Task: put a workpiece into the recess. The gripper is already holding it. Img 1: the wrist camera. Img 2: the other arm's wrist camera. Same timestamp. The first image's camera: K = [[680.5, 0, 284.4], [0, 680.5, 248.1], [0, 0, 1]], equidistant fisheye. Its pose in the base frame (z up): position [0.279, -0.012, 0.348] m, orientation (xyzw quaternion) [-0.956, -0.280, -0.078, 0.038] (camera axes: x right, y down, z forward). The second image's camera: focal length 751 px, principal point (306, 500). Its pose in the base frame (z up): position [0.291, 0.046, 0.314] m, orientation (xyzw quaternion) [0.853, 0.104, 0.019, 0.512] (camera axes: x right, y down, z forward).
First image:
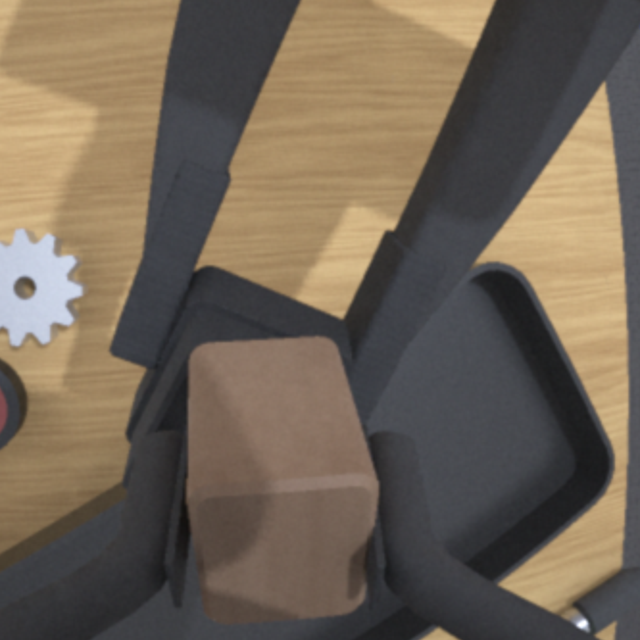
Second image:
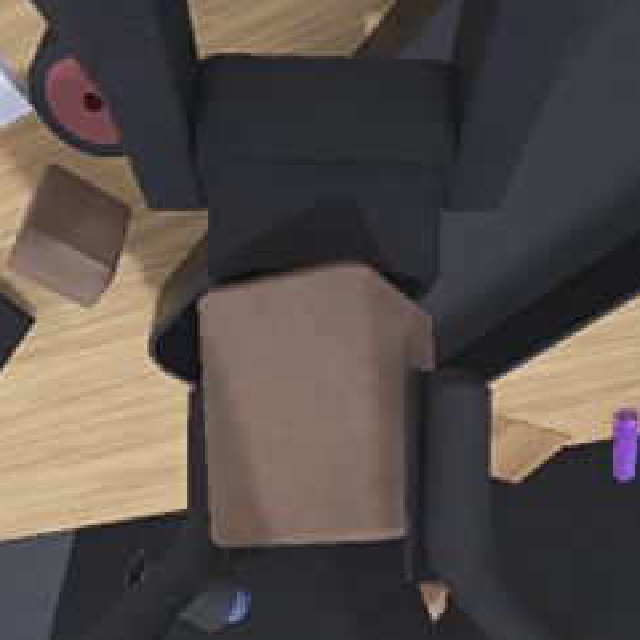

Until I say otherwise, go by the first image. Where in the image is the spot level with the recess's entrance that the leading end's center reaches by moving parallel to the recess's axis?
(265, 398)

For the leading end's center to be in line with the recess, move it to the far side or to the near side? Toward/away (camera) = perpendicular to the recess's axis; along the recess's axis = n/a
Far side

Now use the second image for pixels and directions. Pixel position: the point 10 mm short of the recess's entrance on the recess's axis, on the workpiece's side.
(317, 373)

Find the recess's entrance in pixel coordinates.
(319, 302)

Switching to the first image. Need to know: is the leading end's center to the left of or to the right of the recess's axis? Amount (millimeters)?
Right, 5.2 mm

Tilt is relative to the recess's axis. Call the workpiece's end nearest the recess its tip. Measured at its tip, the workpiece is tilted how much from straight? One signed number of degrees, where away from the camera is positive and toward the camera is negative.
+3°

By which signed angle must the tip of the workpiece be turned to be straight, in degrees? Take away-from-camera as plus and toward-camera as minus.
-3°

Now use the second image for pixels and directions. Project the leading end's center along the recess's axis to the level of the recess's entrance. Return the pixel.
(323, 277)

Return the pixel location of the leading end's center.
(322, 303)

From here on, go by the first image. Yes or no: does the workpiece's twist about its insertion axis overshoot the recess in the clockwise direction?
No

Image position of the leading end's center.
(265, 411)

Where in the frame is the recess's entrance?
(229, 454)

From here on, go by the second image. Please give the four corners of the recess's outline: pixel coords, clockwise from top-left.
(217, 271), (430, 275), (393, 325), (236, 322)

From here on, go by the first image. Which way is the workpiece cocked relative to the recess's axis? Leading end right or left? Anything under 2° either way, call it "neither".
Left

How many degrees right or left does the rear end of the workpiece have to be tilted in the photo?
5° left.

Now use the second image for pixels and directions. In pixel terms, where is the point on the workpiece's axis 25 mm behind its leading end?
(334, 506)

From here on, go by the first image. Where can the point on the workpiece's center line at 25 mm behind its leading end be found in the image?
(282, 539)

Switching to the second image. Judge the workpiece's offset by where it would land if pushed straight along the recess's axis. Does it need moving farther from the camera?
Yes.

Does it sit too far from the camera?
No.
